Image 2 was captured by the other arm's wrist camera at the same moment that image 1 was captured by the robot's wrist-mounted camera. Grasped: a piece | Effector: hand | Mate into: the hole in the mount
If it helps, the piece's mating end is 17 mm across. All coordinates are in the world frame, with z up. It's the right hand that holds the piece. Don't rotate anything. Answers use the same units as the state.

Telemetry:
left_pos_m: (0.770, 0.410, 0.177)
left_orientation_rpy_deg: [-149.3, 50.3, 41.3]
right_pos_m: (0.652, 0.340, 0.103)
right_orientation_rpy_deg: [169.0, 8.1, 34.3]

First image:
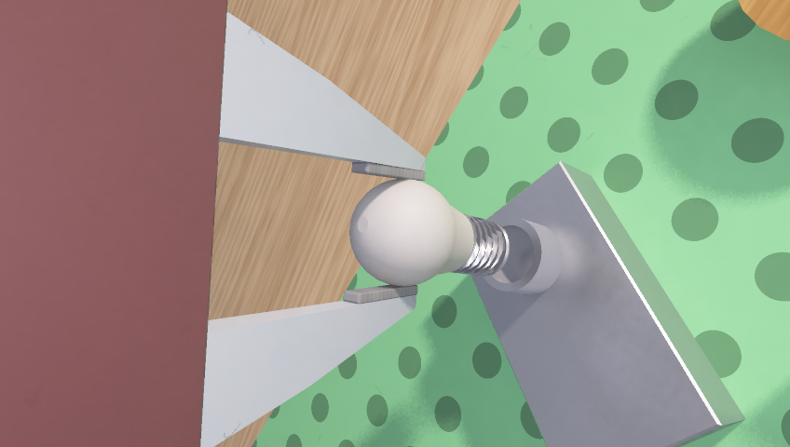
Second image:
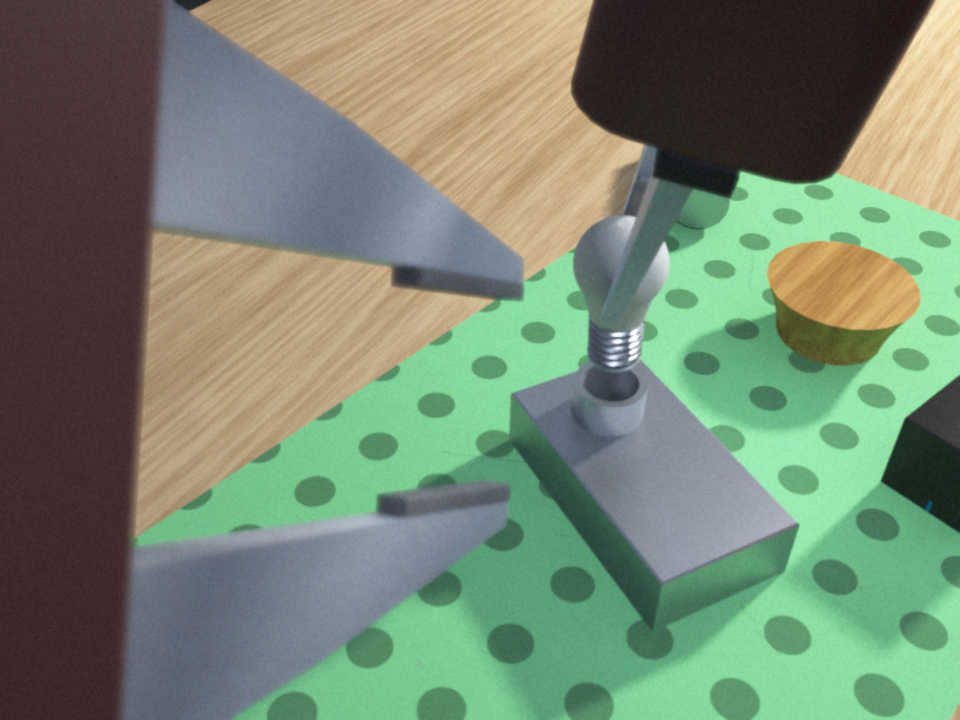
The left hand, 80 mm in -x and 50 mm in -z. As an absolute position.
(0.690, 0.410, 0.127)
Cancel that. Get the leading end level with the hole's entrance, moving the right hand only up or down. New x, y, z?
(0.652, 0.340, 0.092)
